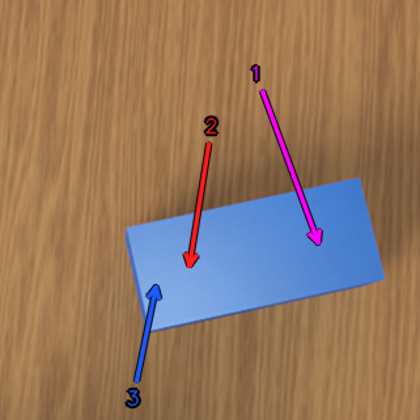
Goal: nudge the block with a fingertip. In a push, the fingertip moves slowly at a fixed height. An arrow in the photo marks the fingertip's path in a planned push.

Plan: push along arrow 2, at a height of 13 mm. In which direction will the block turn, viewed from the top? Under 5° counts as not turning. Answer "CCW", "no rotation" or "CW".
CCW
